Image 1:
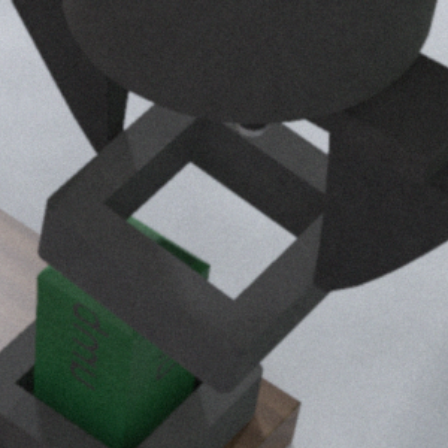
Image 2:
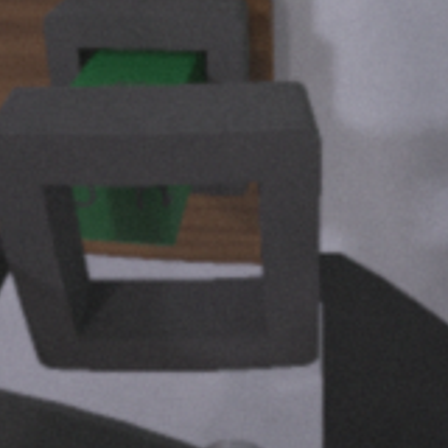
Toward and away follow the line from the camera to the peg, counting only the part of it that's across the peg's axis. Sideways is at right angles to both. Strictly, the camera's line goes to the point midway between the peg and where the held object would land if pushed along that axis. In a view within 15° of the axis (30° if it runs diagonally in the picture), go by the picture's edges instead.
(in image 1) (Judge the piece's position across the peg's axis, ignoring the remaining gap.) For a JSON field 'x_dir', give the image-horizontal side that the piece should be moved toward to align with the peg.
left
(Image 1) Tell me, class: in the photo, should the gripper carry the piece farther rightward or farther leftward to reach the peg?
It should carry it farther leftward.
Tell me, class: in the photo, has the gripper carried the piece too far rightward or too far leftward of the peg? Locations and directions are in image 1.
It has carried it too far rightward.
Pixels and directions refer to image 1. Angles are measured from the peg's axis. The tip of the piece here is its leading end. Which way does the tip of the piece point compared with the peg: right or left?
Left
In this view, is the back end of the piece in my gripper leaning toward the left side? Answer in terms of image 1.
No
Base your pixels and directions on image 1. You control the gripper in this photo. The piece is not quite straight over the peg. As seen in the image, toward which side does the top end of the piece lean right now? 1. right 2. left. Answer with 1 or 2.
1
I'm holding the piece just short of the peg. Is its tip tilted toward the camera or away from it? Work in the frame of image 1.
Away from the camera.
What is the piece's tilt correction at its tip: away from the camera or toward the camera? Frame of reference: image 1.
The tip needs 5° toward the camera.
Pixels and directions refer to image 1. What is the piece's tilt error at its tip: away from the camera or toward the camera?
The tip is off by 5° away from the camera.
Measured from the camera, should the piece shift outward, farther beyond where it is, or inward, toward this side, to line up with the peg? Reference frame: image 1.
Outward
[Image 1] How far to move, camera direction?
4 mm away from the camera.
